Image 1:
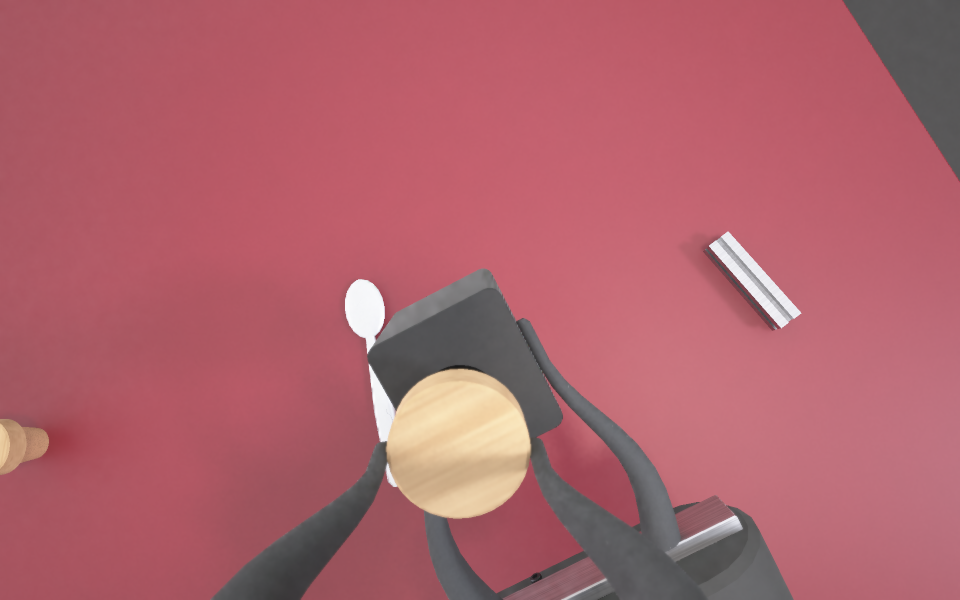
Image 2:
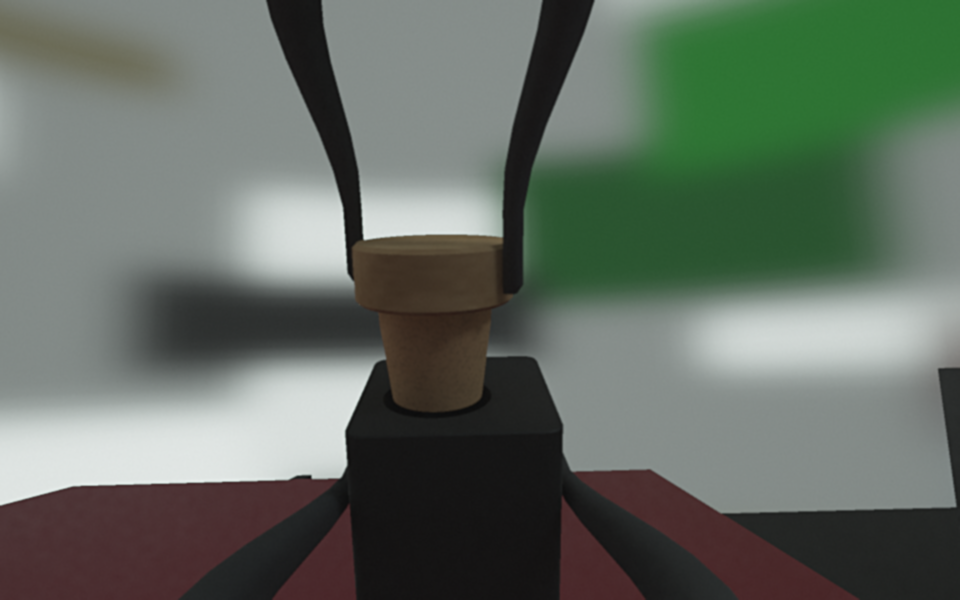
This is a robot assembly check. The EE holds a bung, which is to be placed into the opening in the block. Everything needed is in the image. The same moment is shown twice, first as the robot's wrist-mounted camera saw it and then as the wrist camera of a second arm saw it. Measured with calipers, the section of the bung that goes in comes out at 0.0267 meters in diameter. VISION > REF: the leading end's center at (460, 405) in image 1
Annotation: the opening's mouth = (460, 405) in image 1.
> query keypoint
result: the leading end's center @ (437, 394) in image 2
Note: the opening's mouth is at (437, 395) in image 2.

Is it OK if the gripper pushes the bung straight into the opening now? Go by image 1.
Yes. It's lined up and straight, so push it straight in.
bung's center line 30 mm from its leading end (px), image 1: (459, 440)
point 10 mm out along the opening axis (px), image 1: (460, 415)
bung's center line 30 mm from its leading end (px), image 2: (434, 274)
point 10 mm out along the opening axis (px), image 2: (436, 357)
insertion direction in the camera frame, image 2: [0.01, 0.98, 0.22]
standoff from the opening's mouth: 0 mm
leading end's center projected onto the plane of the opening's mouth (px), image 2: (437, 395)
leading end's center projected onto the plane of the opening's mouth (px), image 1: (460, 404)
